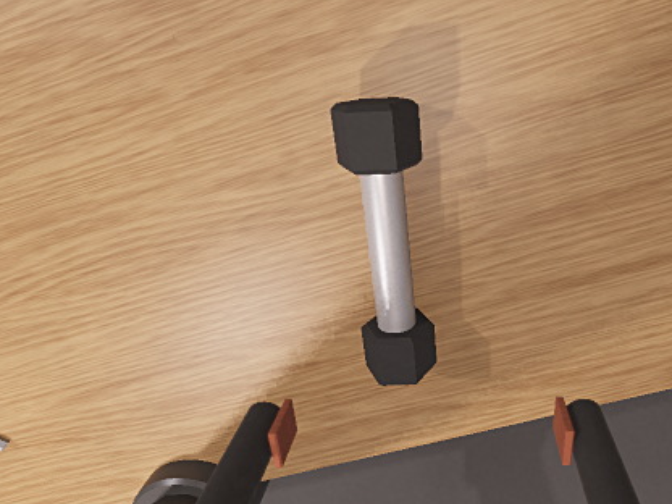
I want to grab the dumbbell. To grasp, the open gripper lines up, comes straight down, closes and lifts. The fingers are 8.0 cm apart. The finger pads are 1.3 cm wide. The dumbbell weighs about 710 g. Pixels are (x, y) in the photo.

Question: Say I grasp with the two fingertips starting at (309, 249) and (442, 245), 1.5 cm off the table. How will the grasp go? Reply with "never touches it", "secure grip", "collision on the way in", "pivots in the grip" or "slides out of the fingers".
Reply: secure grip
